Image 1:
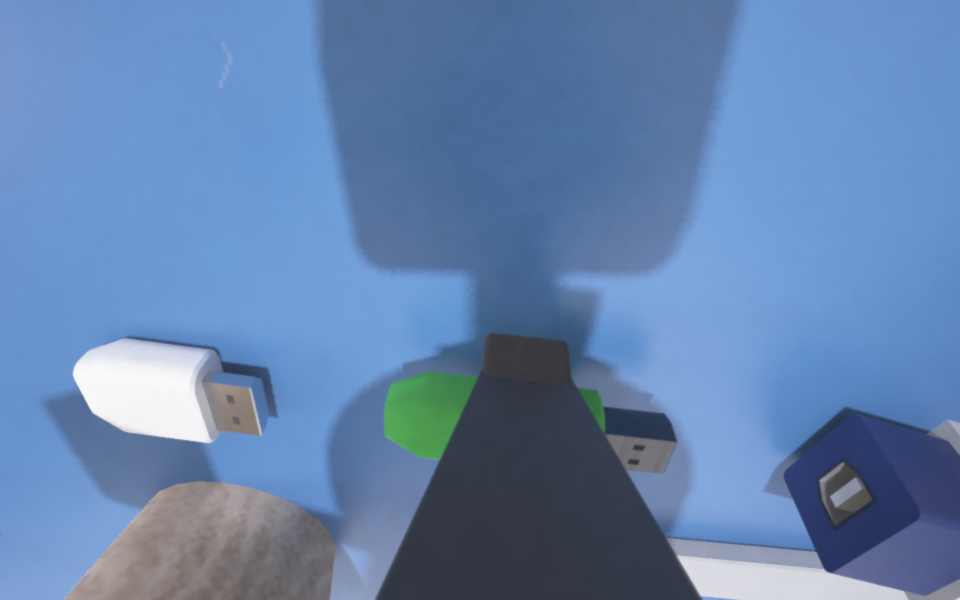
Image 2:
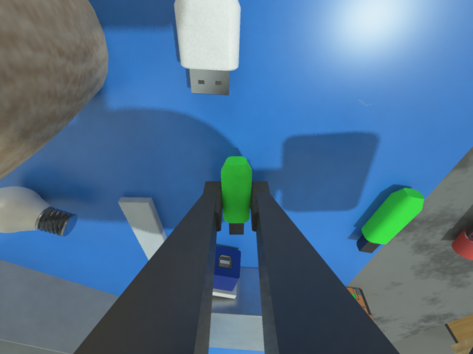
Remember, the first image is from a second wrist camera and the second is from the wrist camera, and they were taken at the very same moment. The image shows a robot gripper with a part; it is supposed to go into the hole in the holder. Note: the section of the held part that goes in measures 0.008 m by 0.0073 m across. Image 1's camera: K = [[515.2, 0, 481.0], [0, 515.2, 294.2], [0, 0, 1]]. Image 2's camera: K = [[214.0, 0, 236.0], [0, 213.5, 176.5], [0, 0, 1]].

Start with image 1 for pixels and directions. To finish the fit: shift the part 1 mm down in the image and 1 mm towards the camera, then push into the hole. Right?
No. Swing the part's rear end 8 deg up in the image and 10 deg towards the camera, pivoting on its tip. Turn it 3 deg clockwise, as seen from its rear end. Then make that move, and slide it straight in.
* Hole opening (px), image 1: (841, 491)
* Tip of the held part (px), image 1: (666, 441)
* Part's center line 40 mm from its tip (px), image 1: (430, 414)
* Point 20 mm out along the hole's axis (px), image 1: (739, 464)
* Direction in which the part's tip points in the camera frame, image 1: [0.99, 0.11, -0.02]
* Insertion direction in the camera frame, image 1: [0.95, 0.28, 0.12]
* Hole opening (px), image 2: (225, 261)
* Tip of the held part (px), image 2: (236, 229)
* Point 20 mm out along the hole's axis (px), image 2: (231, 244)
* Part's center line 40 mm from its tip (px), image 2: (236, 173)
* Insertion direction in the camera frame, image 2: [-0.22, 0.76, 0.62]
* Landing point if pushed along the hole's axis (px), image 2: (225, 260)
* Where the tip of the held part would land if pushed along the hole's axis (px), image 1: (839, 487)
